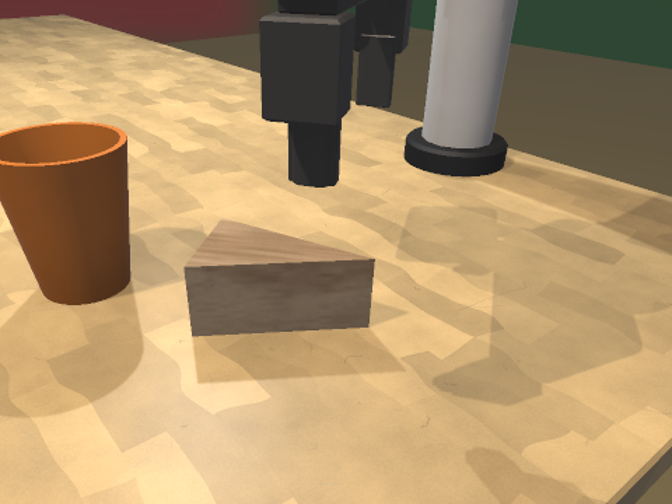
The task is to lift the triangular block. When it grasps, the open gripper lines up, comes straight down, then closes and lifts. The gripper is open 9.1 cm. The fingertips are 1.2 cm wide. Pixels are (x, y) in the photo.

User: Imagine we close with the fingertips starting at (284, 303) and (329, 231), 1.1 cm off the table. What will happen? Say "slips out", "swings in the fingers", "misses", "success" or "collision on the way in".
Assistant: collision on the way in
